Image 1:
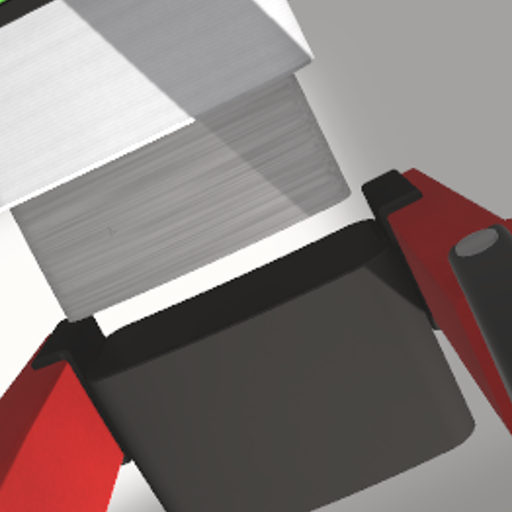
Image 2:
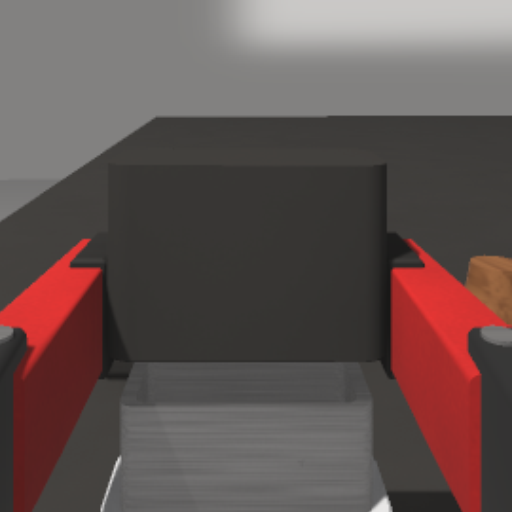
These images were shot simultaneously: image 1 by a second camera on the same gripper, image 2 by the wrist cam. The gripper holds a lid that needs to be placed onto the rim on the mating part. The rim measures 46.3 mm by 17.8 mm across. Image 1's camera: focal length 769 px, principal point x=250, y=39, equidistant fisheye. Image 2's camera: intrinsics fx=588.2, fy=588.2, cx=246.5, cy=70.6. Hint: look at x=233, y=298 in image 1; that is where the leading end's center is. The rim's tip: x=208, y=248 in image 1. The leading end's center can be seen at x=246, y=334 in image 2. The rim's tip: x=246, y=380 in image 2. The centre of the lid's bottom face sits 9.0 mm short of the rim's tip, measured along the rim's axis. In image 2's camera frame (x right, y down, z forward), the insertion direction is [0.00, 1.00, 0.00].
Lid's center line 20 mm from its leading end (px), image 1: x=288, y=400
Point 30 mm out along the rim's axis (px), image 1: x=291, y=405
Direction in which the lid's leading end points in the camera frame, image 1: [-0.43, -0.90, 0.00]
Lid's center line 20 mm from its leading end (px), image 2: x=247, y=231
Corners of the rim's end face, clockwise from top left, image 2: x=135, y=357, x=357, y=358, x=375, y=406, x=117, y=406
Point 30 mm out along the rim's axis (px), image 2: x=246, y=226
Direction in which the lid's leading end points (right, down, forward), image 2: [0.00, 1.00, 0.00]
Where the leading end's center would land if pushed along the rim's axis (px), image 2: x=246, y=380
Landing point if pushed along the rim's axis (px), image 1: x=208, y=249

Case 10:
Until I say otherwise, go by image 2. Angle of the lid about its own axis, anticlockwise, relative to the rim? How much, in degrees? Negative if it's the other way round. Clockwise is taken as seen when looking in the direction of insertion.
0

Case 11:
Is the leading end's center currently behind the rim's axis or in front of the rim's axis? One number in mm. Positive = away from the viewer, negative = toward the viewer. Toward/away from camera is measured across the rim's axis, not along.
0
